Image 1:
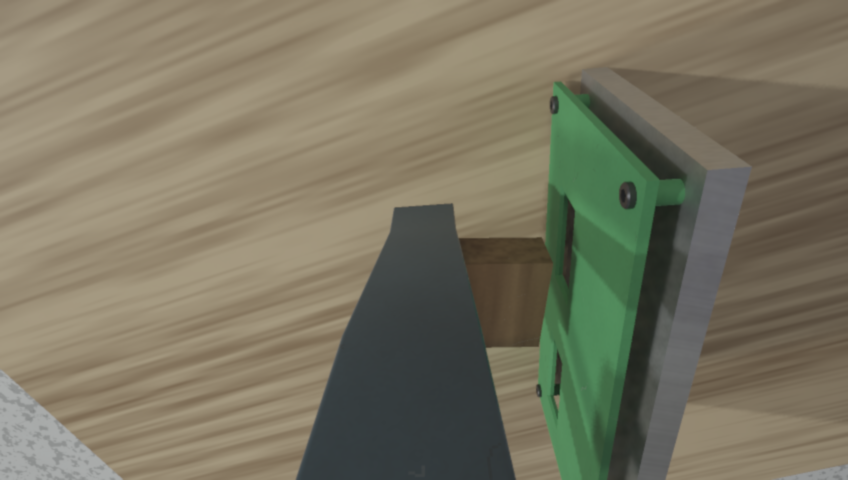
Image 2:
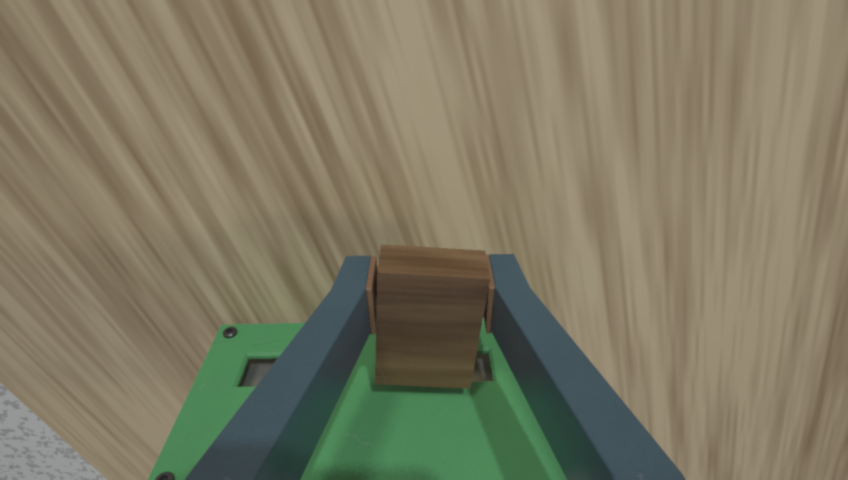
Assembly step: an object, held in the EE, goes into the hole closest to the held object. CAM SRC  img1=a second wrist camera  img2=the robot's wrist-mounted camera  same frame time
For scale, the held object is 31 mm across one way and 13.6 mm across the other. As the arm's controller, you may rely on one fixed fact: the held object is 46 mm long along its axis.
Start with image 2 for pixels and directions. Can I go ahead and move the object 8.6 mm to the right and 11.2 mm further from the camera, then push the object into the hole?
Not yet. Swing the object's rear end 5° to the left, pivoting on its leading end. Then make that move, and push it straight in.
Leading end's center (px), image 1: x=540, y=292
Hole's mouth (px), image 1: x=564, y=246
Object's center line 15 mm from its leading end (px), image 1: x=490, y=293
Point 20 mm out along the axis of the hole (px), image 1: x=499, y=251
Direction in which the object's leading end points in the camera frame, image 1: [1.00, -0.01, 0.03]
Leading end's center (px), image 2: x=422, y=370
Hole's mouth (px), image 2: x=447, y=364
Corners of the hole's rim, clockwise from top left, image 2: x=403, y=350, x=488, y=348, x=493, y=379, x=402, y=381
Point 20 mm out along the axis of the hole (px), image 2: x=447, y=323
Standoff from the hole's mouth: 9.2 mm
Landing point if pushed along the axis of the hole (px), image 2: x=423, y=388
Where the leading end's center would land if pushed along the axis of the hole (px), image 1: x=571, y=290

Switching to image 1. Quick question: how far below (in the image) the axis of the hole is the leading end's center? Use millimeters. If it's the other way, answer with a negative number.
13.6
